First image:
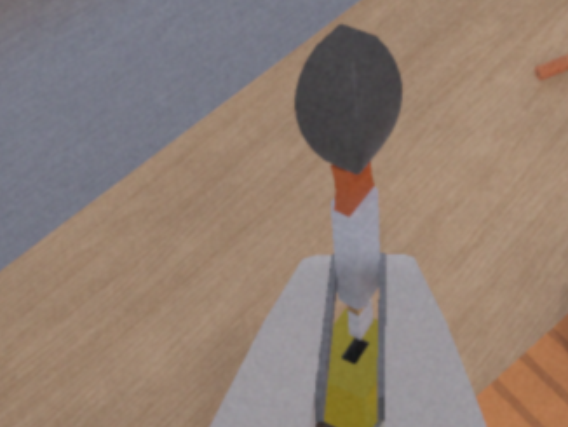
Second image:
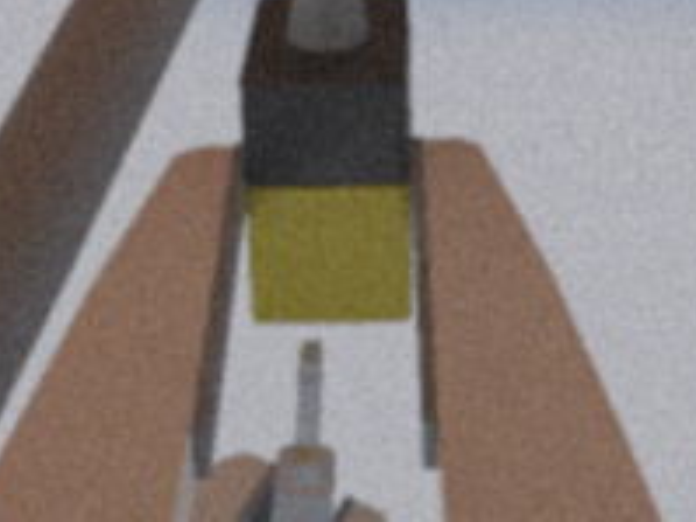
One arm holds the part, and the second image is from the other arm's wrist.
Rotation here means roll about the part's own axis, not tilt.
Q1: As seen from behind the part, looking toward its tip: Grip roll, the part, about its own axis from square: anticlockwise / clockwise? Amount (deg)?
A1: 31 deg clockwise

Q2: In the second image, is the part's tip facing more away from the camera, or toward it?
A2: toward
